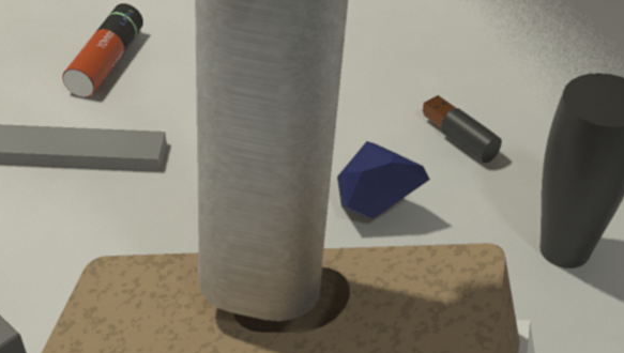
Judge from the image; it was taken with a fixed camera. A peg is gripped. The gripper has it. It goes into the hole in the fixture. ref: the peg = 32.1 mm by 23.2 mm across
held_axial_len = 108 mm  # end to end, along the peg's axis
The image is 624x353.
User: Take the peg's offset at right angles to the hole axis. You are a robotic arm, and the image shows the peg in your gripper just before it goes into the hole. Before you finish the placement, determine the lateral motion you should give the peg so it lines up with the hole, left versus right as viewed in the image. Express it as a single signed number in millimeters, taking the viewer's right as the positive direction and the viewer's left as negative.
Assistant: +6.3 mm
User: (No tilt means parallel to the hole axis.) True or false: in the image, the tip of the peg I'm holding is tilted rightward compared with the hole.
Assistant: False
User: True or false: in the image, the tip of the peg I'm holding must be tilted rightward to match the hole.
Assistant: True
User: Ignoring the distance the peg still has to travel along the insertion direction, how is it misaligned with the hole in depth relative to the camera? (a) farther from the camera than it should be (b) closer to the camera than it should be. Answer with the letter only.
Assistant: a
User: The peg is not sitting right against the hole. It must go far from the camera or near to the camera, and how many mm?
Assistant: Near to the camera, by 3.6 mm.
